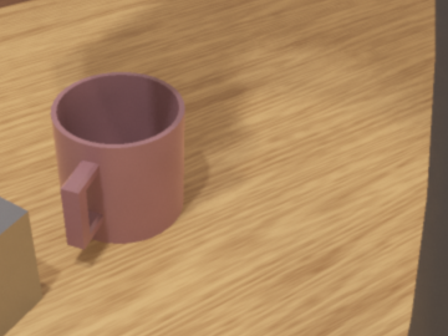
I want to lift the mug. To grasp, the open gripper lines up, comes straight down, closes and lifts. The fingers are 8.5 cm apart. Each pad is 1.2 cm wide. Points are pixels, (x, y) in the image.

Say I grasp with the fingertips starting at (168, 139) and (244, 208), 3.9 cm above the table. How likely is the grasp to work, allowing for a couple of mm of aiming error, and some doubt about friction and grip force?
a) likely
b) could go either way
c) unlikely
c
